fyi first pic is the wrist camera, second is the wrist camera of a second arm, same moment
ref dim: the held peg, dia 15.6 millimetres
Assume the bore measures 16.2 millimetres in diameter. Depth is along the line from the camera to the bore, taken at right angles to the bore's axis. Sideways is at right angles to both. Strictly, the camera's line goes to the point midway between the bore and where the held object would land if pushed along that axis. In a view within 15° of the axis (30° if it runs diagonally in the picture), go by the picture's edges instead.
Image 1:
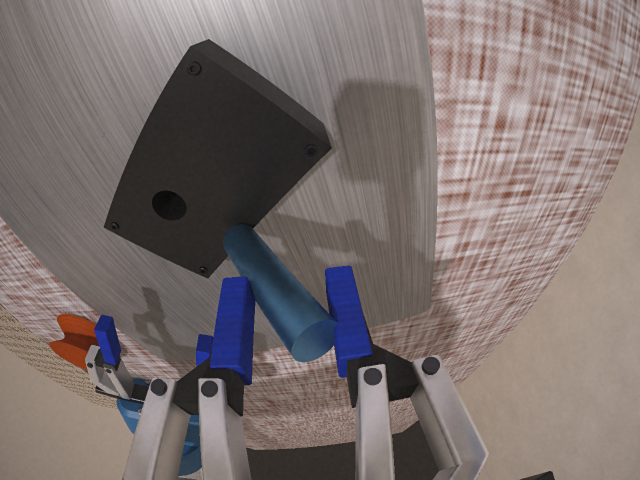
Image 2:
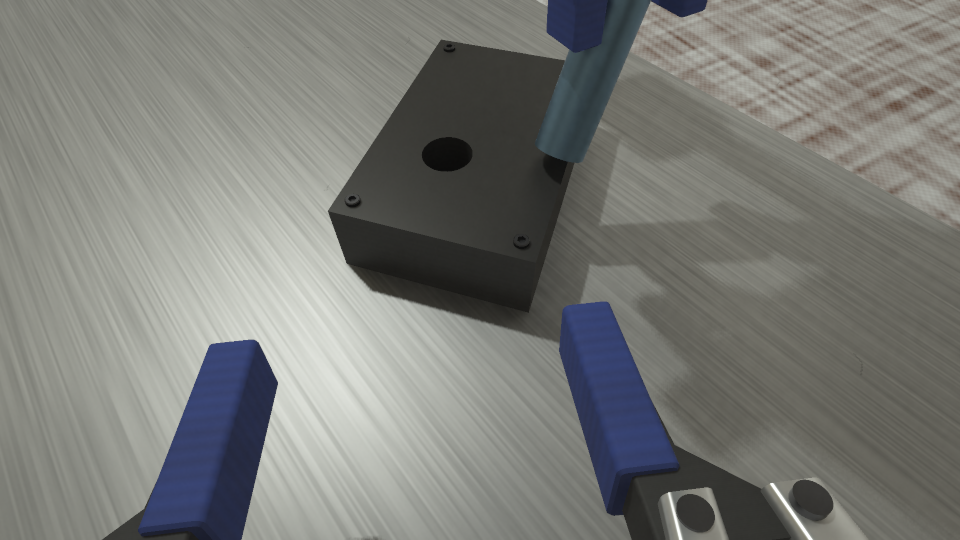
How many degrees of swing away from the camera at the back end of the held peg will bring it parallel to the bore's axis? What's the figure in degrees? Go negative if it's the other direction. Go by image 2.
-24.1
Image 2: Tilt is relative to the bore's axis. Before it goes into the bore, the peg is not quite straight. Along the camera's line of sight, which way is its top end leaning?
Away from the camera
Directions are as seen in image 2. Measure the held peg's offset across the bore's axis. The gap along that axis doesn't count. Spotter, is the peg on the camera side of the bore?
Yes
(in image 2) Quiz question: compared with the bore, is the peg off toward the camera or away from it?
Toward it
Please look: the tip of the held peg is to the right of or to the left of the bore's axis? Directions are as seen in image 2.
right
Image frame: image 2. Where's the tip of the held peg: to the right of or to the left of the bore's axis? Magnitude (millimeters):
right, 34.6 mm
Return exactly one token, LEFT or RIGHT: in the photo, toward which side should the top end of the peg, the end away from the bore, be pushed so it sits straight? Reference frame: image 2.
LEFT
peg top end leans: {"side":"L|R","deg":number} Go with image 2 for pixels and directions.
{"side":"R","deg":16.0}
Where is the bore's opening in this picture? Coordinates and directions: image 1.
(168, 206)
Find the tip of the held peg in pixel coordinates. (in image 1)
(239, 240)
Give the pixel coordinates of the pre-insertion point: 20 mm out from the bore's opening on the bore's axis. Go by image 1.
(155, 238)
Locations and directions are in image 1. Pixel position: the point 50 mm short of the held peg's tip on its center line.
(290, 309)
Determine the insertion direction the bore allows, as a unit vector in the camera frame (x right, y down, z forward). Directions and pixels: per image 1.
[-0.11, -0.69, 0.71]
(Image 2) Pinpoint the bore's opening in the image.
(447, 153)
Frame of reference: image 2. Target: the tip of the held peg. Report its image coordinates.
(559, 151)
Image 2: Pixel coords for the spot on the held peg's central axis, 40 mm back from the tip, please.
(614, 11)
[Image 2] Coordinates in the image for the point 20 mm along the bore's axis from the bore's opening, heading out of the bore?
(443, 100)
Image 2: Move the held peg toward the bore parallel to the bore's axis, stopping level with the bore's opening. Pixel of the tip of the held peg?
(557, 163)
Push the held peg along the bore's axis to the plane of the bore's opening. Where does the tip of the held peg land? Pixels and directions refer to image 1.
(240, 233)
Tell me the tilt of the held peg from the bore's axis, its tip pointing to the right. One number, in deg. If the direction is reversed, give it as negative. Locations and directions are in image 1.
-16.5
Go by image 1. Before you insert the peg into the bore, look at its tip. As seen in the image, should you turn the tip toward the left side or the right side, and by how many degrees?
The right side, 16.5 degrees
